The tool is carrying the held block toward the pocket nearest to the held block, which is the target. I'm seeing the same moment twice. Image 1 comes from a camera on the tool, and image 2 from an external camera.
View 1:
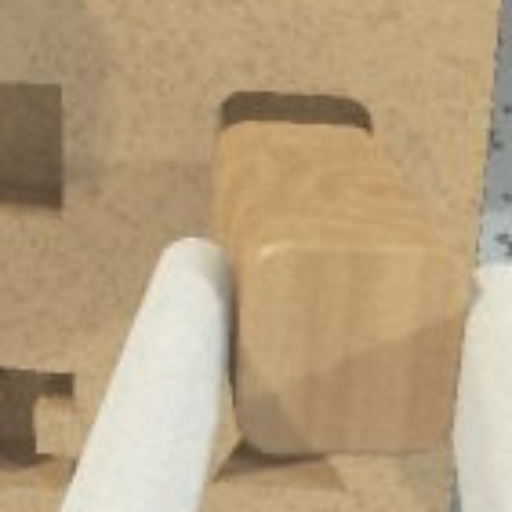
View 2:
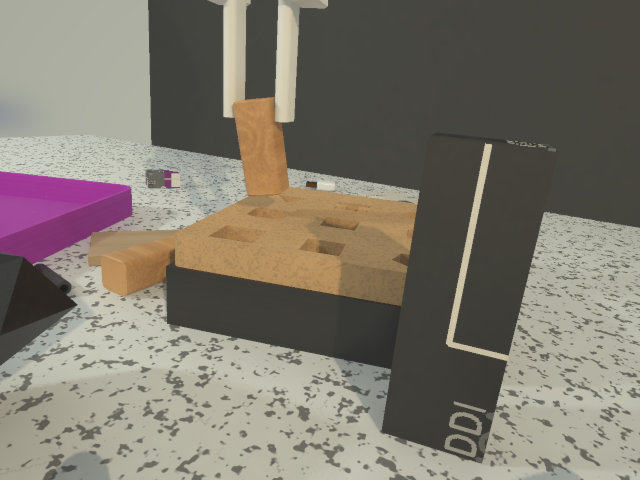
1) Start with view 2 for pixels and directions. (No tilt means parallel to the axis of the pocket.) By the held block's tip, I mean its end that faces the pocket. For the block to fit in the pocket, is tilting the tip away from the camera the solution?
No

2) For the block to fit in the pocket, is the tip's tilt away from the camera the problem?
Yes

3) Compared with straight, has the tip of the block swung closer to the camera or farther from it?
farther

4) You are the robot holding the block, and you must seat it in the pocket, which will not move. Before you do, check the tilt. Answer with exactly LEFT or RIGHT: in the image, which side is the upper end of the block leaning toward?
LEFT

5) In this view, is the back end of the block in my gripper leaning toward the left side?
Yes

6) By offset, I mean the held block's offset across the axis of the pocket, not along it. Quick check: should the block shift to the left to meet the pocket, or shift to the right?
It should shift to the right.

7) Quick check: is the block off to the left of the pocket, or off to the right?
It's off to the left.

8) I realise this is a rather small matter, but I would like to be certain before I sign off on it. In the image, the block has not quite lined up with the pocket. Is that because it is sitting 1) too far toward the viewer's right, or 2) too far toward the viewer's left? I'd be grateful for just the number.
2
